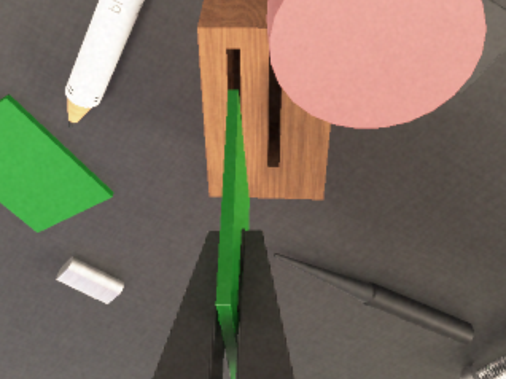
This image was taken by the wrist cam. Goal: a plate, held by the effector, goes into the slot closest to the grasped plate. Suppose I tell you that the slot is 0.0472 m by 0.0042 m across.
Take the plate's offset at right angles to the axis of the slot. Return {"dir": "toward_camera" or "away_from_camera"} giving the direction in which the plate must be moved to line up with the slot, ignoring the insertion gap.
{"dir": "away_from_camera"}
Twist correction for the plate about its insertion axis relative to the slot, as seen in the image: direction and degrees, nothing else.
clockwise 3°
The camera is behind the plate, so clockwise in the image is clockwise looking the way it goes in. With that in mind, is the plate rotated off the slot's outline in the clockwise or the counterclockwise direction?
It's rotated off in the counterclockwise direction.
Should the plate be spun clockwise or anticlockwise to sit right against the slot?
clockwise
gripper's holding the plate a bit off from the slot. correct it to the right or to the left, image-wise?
to the left
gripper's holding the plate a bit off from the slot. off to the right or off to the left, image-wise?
to the right
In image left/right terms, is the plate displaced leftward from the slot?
No
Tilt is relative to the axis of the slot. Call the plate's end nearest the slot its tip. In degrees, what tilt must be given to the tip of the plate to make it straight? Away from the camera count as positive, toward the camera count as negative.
+6°
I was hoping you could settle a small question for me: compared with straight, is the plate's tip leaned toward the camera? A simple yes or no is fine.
Yes
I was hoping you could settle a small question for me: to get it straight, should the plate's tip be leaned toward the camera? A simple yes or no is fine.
No
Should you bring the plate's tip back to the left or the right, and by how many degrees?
The right, 2°
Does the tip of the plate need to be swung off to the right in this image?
Yes.
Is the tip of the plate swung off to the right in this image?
No.
